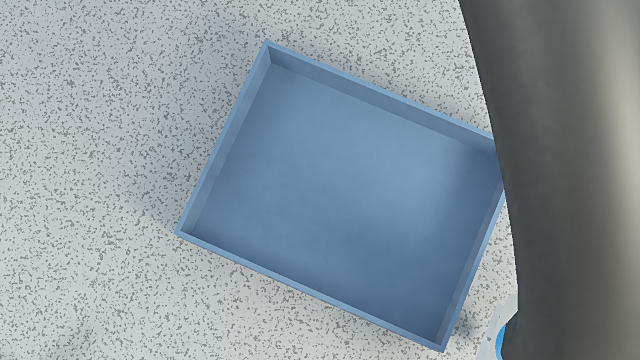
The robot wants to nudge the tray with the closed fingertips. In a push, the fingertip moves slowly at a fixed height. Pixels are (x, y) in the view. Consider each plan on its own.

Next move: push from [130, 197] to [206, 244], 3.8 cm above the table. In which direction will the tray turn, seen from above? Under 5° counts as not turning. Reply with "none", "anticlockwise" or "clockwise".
anticlockwise

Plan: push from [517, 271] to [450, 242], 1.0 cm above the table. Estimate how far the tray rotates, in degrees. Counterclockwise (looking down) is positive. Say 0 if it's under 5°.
0

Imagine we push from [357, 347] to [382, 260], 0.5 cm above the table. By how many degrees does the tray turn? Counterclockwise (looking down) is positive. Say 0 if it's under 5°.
14

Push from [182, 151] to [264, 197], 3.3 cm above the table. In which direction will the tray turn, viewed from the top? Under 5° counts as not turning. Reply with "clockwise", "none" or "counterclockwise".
counterclockwise

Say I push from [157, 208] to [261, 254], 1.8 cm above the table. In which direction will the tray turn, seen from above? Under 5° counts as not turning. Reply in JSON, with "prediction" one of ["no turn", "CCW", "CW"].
{"prediction": "CCW"}
